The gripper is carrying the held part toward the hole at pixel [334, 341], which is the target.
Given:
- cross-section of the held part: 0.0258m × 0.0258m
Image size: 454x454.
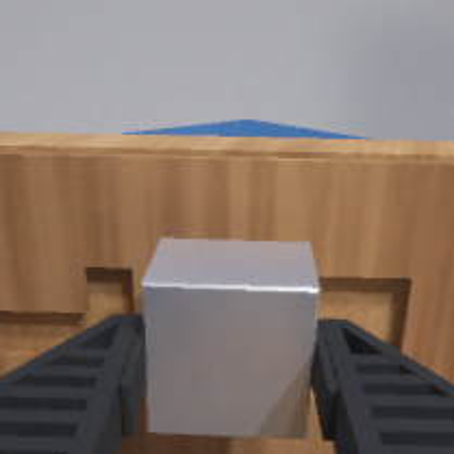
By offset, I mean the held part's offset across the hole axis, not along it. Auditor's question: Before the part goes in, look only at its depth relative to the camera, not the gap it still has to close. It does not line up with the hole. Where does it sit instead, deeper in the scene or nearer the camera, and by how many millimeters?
Nearer the camera, 17.6 mm
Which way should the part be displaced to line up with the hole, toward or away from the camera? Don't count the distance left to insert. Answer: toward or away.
away
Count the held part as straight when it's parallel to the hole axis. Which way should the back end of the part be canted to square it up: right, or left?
It should be canted right.
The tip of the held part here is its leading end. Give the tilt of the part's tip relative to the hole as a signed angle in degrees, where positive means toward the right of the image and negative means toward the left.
+2°
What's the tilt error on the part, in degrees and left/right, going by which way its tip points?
2° right
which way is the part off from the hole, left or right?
left
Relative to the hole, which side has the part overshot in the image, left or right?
Left
